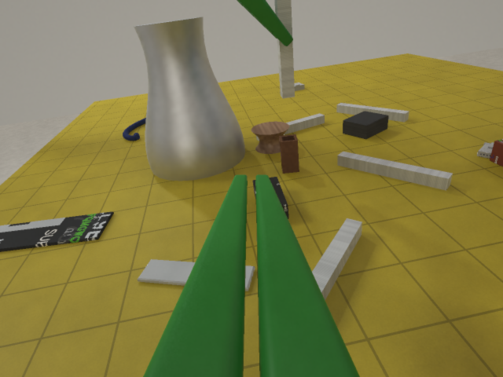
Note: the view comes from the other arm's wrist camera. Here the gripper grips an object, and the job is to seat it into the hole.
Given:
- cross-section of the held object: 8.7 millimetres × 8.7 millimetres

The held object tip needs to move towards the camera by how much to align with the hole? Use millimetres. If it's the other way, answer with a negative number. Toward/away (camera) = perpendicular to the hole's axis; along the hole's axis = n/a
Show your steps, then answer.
Tip at (287, 95), hole at (288, 138)
Gap along the axis ≈ 32.8 mm
Pushed straight in, it lands at (290, 138)
Its miss has a component of 0.8 px towards the camera
Scale that way ≈ 0.48 px/mm
Offset = 0.8 / 0.48 = 1.7 mm
=> -1.7

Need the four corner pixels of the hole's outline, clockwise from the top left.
(281, 136), (293, 135), (294, 139), (282, 140)

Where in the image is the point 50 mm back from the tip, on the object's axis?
(283, 18)

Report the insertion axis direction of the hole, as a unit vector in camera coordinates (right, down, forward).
[0.12, 0.86, 0.49]

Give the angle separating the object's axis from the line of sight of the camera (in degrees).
73°

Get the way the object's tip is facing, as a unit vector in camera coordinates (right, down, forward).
[0.11, 0.84, 0.54]

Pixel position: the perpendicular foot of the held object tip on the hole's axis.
(285, 95)
